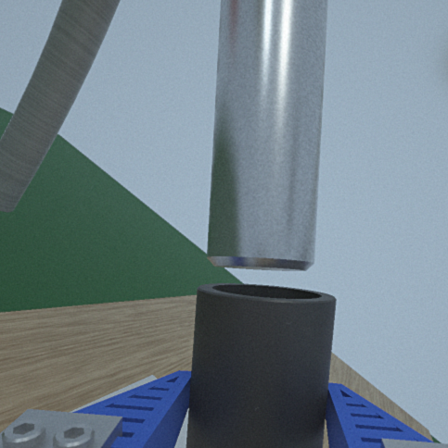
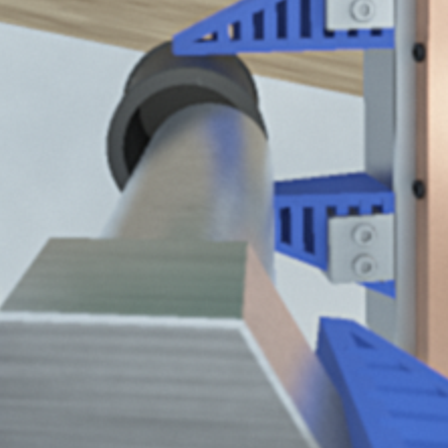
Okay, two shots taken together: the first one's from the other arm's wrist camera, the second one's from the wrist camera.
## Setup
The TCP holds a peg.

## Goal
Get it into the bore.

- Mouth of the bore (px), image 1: (267, 291)
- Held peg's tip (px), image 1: (260, 268)
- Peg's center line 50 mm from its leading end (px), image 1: (271, 69)
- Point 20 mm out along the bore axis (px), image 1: (273, 214)
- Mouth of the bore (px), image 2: (187, 148)
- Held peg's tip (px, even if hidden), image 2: (210, 162)
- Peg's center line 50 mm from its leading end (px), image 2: (189, 247)
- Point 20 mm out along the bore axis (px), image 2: (185, 170)
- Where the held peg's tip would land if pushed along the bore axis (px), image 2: (210, 156)
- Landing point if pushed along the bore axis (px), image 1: (258, 292)
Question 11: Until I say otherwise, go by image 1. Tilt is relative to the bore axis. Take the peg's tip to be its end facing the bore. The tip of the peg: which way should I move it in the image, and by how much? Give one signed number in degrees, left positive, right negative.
2°
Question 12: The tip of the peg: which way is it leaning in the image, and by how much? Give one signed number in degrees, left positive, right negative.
-2°
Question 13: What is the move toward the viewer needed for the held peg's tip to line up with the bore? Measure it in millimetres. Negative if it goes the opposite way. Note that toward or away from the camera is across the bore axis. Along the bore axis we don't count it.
-5
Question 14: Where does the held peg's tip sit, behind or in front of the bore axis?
In front
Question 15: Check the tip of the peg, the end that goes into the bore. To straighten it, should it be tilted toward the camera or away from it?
Away from it
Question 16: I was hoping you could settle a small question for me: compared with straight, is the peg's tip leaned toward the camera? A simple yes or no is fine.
Yes
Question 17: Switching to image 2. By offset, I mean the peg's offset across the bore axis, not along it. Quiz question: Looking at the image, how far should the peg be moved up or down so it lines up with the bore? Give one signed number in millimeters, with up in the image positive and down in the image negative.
+2 mm
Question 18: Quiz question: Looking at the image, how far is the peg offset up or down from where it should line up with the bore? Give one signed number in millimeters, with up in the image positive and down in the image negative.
-2 mm
